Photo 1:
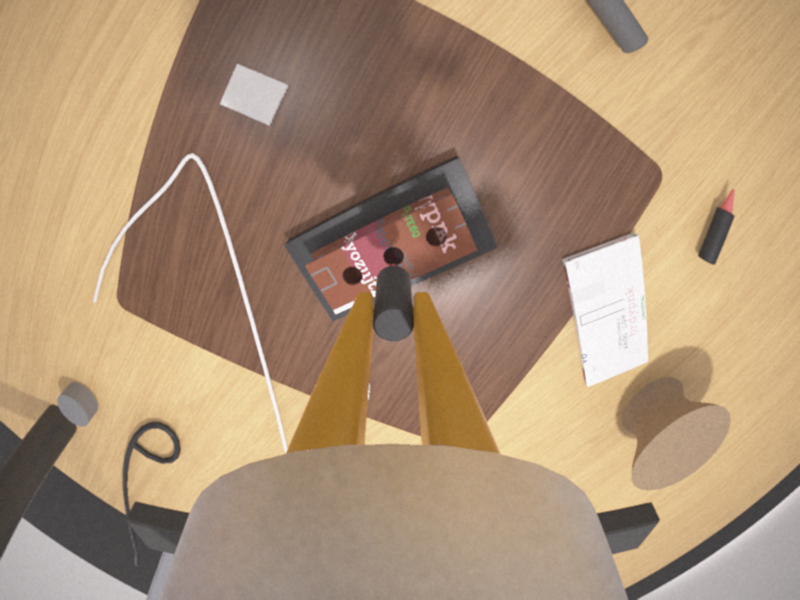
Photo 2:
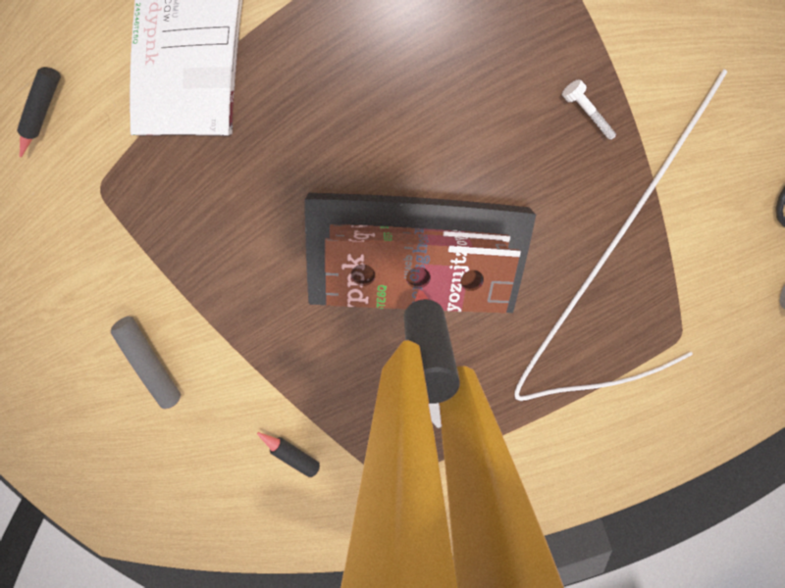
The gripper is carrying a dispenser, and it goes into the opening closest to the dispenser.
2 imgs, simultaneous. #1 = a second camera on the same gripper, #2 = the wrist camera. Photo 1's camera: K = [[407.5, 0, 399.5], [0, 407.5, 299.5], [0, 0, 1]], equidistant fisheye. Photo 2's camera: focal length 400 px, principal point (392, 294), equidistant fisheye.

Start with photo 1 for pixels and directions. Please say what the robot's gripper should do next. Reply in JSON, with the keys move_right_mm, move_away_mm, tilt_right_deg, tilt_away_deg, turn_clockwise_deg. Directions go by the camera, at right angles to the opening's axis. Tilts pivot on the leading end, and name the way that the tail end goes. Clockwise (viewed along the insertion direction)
{"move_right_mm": 0.0, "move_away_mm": 0.0, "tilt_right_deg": 0, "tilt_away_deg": 0, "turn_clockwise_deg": 0}
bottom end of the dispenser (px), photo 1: (393, 266)
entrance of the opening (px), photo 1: (393, 256)
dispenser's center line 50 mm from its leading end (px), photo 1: (393, 315)
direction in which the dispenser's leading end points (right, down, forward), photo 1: [-0.01, -0.46, 0.89]
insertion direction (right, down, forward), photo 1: [-0.01, -0.46, 0.89]
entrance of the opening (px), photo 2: (418, 277)
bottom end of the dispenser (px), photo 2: (420, 292)
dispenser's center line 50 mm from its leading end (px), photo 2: (432, 371)
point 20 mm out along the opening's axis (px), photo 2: (422, 301)
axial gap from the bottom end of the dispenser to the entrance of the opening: 13.0 mm
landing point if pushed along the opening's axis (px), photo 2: (418, 278)
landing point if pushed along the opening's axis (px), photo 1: (393, 256)

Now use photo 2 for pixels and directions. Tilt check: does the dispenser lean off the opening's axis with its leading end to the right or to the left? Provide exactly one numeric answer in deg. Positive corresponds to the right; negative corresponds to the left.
0

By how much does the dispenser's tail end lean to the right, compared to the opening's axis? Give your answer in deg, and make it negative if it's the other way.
0
